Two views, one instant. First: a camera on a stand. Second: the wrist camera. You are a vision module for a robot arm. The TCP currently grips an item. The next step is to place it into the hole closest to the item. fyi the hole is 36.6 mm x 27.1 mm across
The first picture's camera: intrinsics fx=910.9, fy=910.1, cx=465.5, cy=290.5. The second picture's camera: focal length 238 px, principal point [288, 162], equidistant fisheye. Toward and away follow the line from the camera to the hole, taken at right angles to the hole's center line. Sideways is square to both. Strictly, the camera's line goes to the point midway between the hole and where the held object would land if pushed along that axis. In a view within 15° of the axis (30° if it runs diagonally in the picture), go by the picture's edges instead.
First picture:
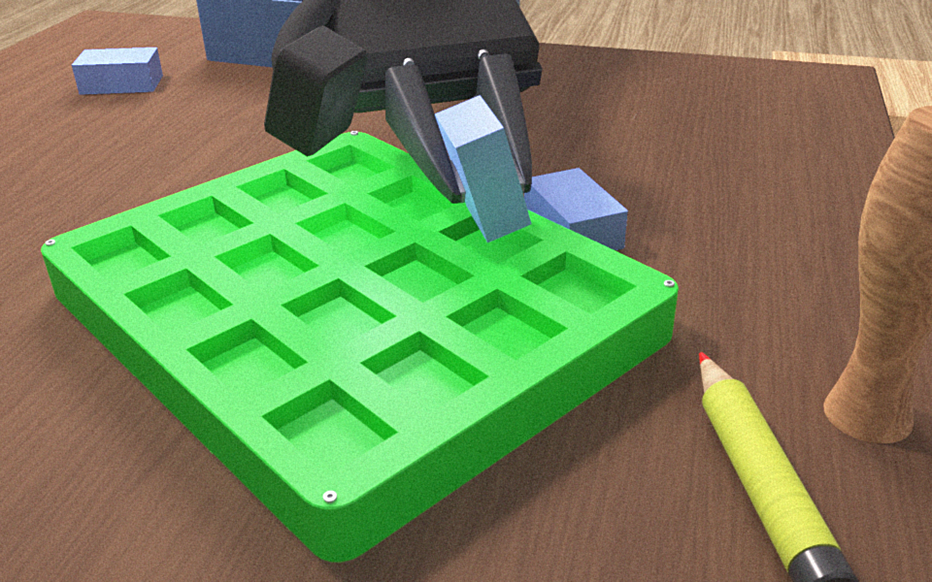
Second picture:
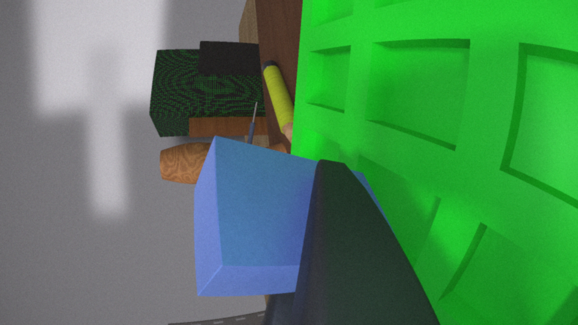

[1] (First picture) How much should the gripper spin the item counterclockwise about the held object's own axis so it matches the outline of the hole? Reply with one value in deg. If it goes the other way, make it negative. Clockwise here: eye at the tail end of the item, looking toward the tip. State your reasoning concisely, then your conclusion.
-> Across its tip, its midline runs from [477, 224] to [519, 206]
Matched to the hole, that would run from [482, 229] to [514, 201]
So it's rolled about 26° clockwise
So: +26
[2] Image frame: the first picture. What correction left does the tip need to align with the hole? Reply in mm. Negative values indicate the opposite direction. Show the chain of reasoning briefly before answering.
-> Tip at [498, 215], hole at [490, 235]
Gap along the axis ≈ 8.3 mm
Pushed straight in, it lands at [498, 232]
Its miss has a component of 8.2 px right
Scale that way ≈ 2.36 px/mm
Offset = 8.2 / 2.36 = 3.5 mm
So: +3.5
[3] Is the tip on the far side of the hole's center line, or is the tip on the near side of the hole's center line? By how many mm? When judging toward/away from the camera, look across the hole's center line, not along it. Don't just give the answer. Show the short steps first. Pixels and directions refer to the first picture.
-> The first picture: tip at [498, 215], hole at [490, 235]
The second picture: tip at [361, 227], hole at [384, 211]
Let g be the gap along the axis, d the offset away from the first picture's camera, and s the offset to the right in the first picture
s ≈ 3.5 mm
In the first picture it looks 8.6 mm out along the axis: 0.86 g + 0.5 d = 8.6
In the second picture it looks 3.3 mm across the axis (down is positive): 0.99 d + 0.13 s = 3.3
Solving: g = 8.3 mm, d = 2.9 mm
So: Far side, 2.9 mm
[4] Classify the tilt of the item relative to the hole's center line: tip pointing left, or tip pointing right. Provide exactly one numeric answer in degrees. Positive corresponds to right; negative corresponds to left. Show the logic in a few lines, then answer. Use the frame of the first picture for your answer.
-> Tip at [498, 215]
30 mm back along its center line: [480, 157]
If it were straight, that would be at [498, 149]
The difference has a component of 18.6 px left
At about 2.5 px/mm, that's 18.6 / 2.5 = 7.4 mm
Its tail end leans asin(7.4 / 30) = 14° that way, so its tip points right
So: +14
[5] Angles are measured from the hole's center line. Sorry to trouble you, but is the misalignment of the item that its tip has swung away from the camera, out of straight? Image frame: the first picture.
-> Yes
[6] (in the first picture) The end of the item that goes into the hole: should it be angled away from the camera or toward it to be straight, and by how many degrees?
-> Toward the camera, 9°
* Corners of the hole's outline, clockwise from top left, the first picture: [437, 231], [483, 210], [543, 240], [497, 264]
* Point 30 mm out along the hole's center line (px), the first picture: [490, 171]
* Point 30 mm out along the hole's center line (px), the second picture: [299, 229]
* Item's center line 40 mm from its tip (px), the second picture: [237, 220]
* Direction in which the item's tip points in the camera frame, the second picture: [0.84, 0.20, 0.50]
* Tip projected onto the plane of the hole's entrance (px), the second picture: [380, 222]
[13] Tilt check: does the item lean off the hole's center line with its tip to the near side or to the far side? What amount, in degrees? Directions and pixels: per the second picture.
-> Far side, 14°
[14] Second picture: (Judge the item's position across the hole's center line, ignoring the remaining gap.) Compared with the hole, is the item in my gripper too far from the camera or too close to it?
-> It's too far from the camera.
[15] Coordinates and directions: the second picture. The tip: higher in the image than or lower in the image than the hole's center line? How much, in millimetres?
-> Lower, 3.2 mm
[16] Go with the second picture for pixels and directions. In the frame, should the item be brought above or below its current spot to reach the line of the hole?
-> Above
